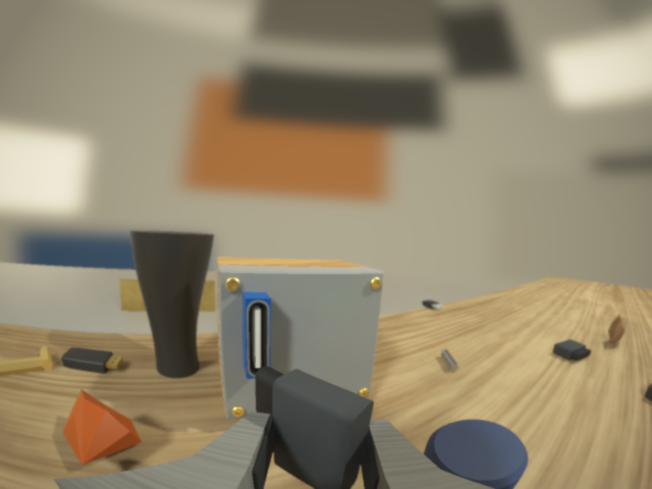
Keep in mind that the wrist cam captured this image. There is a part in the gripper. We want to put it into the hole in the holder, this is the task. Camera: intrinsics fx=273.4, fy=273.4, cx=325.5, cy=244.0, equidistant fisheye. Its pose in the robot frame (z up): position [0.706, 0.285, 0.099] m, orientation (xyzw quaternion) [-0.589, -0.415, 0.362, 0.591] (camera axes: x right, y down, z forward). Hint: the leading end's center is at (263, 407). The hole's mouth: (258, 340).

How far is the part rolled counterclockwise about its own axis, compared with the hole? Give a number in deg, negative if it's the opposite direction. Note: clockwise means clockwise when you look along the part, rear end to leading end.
0
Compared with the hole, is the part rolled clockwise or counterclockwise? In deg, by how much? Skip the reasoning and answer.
0 degrees
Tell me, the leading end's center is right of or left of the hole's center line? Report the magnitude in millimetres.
7 mm left
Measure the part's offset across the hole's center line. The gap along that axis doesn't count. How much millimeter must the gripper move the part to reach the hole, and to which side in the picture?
7 mm to the right
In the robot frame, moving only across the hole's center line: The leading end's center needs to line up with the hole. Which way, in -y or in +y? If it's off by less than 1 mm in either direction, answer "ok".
+y
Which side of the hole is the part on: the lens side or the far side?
the far side
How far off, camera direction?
9 mm too far from the camera.
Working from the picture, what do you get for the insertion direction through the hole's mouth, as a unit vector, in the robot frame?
[-1.00, 0.00, 0.00]
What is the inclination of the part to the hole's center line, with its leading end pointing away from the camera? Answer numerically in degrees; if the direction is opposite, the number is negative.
-12
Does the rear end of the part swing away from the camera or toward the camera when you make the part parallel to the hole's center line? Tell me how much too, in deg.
12 degrees toward
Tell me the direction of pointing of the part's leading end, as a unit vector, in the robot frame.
[-0.85, -0.53, 0.02]
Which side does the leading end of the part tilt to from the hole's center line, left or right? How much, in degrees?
30 degrees left
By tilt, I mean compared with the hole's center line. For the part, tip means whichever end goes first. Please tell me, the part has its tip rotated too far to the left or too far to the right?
Too far to the left.
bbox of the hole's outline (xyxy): [248, 302, 267, 375]
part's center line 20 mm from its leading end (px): (316, 438)
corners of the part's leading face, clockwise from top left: (254, 370), (271, 363), (271, 436), (257, 445)
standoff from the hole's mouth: 28 mm
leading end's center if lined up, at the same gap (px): (274, 377)
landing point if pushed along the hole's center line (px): (249, 366)
